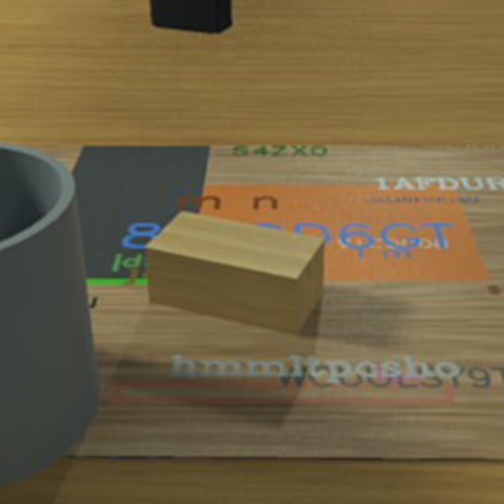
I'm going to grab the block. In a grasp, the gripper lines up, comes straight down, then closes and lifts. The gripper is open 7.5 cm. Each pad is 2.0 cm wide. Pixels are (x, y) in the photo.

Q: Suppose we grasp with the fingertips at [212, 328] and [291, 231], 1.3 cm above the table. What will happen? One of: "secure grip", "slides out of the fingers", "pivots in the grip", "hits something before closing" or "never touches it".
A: secure grip
